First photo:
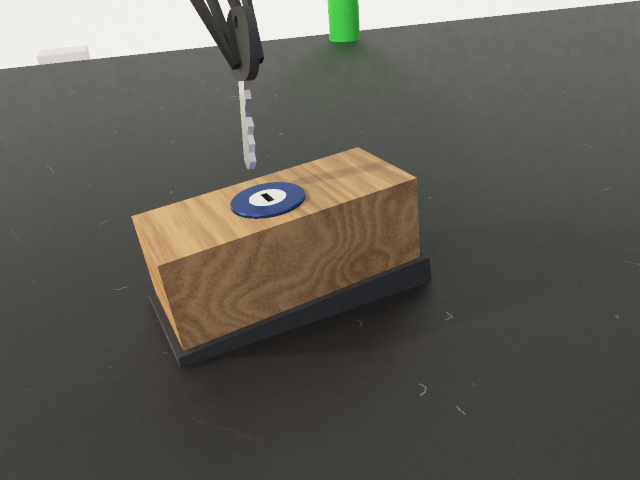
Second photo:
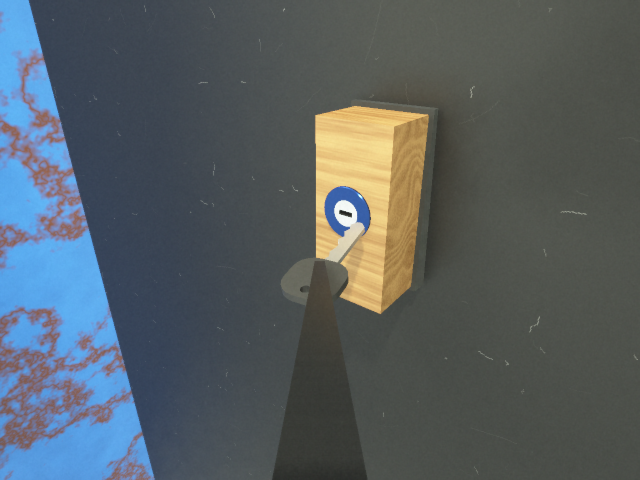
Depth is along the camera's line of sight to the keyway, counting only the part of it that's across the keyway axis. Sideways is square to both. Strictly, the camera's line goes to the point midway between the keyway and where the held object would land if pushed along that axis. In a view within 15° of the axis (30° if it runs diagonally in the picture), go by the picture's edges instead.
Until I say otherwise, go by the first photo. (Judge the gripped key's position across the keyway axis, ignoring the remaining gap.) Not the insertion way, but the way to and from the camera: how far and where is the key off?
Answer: 12 mm too far from the camera

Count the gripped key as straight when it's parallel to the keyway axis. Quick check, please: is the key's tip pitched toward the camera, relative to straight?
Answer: Yes

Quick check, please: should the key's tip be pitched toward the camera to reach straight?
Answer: No

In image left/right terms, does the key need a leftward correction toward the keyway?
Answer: No

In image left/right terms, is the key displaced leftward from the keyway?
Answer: Yes

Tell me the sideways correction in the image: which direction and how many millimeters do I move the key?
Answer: Right, 4 mm

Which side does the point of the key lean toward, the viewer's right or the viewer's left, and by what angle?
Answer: The viewer's left, 7°

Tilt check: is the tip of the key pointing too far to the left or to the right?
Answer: left

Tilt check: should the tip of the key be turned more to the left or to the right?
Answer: right
